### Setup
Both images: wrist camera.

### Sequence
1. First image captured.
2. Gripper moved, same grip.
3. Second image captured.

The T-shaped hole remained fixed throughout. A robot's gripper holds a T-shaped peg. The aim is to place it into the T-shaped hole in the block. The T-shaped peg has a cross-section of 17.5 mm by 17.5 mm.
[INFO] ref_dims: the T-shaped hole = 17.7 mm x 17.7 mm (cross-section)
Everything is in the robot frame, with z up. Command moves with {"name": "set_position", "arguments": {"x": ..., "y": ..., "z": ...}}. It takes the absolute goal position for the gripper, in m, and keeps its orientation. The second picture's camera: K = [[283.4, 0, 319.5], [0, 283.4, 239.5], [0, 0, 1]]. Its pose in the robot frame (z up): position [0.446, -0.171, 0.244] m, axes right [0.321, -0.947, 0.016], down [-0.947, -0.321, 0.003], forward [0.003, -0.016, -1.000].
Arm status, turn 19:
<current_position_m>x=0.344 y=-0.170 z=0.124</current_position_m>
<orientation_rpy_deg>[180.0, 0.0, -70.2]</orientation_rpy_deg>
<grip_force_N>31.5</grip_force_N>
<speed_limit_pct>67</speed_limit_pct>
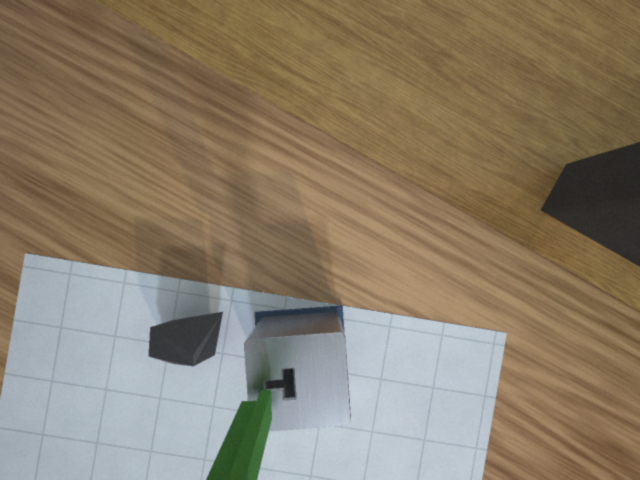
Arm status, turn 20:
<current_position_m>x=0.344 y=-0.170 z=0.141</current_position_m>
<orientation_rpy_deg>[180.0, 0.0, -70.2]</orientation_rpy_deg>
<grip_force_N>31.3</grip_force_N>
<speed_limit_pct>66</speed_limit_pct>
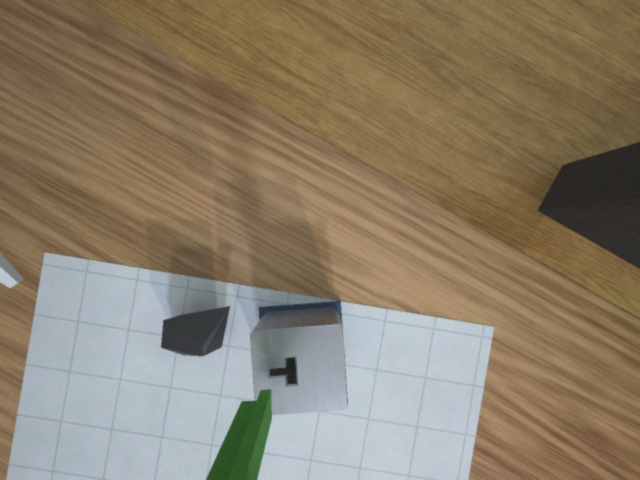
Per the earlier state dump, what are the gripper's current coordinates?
x=0.344 y=-0.170 z=0.141
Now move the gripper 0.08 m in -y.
{"name": "set_position", "arguments": {"x": 0.344, "y": -0.250, "z": 0.141}}
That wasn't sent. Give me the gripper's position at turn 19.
x=0.344 y=-0.170 z=0.124
